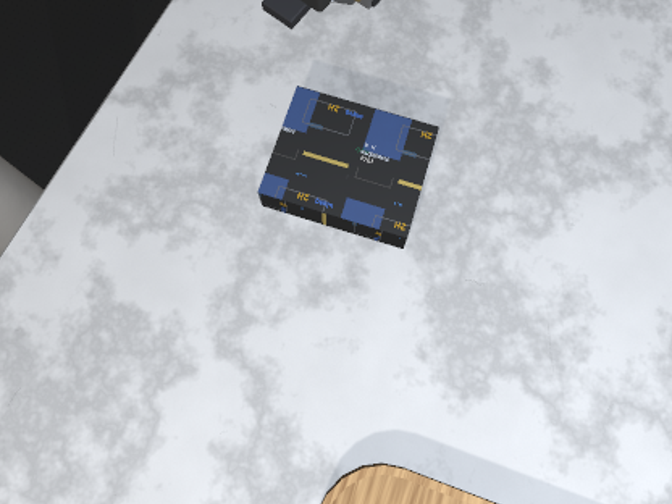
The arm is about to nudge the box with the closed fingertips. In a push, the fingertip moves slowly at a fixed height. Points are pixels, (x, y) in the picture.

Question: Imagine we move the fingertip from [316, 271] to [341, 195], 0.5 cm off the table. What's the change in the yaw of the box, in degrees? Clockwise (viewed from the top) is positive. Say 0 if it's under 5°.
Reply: 0
